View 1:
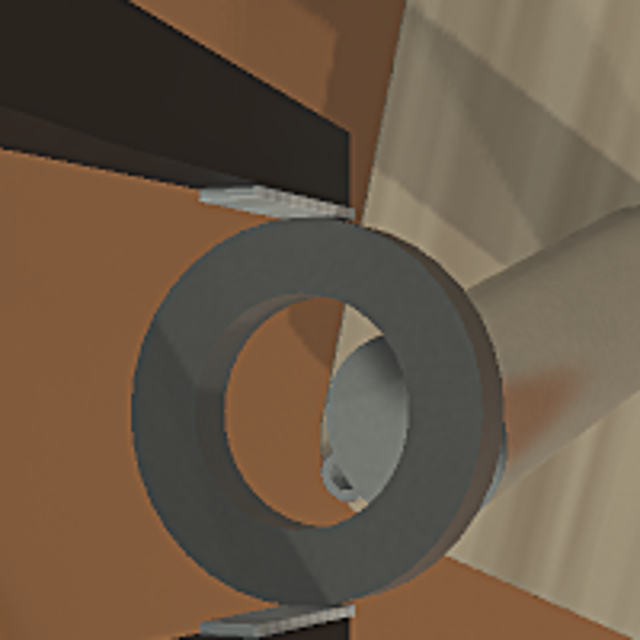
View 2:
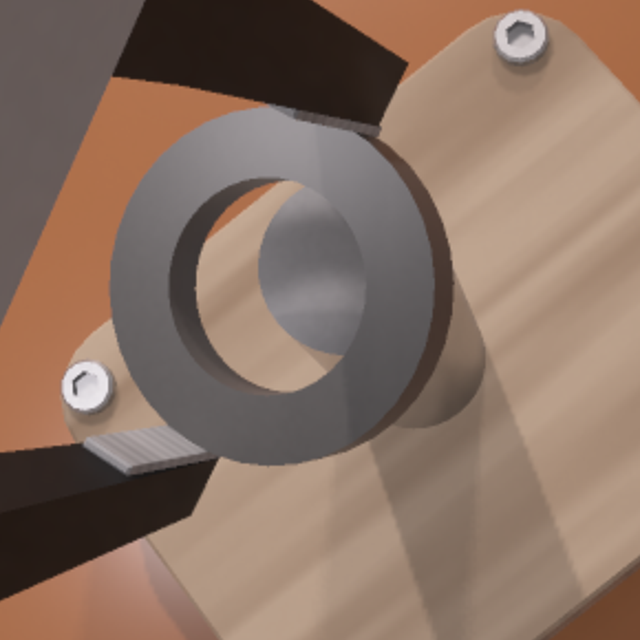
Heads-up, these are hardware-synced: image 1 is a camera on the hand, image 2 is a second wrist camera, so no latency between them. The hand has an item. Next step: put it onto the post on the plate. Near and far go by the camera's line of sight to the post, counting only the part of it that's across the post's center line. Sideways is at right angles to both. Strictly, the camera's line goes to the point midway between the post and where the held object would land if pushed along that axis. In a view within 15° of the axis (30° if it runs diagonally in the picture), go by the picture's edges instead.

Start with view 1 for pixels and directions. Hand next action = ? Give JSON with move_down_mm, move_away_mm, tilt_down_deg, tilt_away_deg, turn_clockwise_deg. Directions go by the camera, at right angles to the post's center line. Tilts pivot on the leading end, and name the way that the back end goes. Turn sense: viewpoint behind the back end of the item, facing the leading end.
{"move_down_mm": 4.8, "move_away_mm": 2.7, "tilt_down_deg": 12, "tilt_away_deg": 14, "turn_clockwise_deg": 0}
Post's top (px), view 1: (414, 431)
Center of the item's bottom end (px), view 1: (326, 412)
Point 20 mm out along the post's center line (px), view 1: (286, 513)
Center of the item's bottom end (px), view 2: (289, 286)
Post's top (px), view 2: (349, 263)
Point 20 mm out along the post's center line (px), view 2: (311, 207)
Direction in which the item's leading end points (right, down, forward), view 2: [0.44, 0.00, 0.90]
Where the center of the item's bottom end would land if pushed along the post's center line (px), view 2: (316, 316)
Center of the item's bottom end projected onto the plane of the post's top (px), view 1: (407, 365)

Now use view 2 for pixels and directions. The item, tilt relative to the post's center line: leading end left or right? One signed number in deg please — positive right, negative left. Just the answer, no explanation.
14
